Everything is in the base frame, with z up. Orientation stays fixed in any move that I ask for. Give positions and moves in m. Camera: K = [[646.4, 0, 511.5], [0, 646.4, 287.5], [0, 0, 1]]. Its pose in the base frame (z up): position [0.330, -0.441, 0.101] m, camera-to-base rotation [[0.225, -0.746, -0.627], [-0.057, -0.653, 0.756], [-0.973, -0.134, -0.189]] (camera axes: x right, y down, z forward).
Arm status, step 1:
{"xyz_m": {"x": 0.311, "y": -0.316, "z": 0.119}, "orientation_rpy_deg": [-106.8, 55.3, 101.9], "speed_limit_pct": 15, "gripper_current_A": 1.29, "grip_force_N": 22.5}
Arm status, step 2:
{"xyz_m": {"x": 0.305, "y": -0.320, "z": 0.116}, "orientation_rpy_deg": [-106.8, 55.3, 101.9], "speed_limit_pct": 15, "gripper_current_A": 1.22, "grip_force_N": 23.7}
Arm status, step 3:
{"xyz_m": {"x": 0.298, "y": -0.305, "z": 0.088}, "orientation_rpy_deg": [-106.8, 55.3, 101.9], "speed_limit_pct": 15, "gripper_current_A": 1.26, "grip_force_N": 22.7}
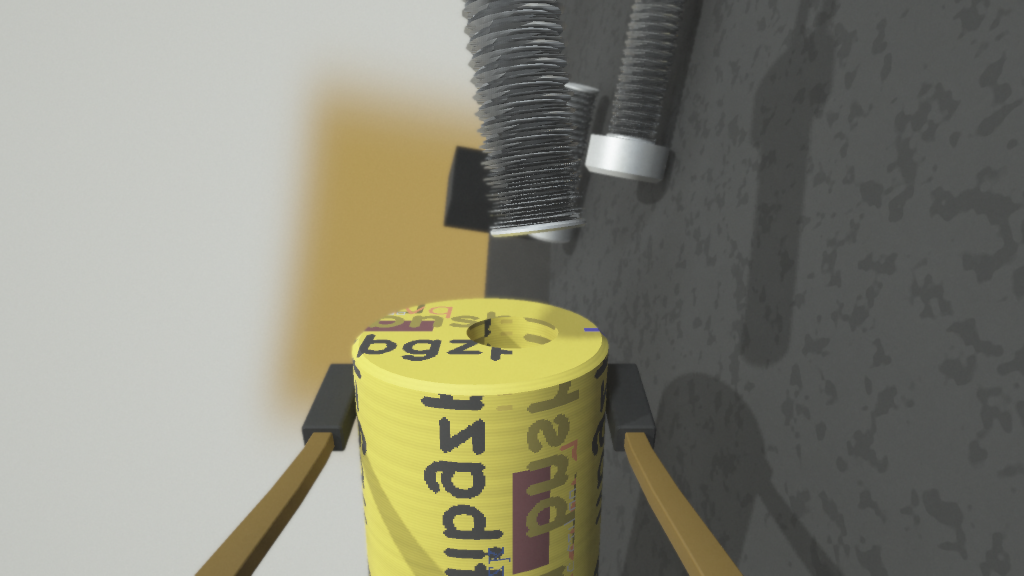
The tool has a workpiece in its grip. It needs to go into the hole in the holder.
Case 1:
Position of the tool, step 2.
{"x": 0.305, "y": -0.320, "z": 0.116}

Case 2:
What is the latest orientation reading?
[-106.8, 55.3, 101.9]

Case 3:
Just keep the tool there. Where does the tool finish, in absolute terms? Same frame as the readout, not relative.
{"x": 0.298, "y": -0.305, "z": 0.088}

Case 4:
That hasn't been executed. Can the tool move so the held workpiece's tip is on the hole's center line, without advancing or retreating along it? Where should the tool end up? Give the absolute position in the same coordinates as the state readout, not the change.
{"x": 0.291, "y": -0.291, "z": 0.091}
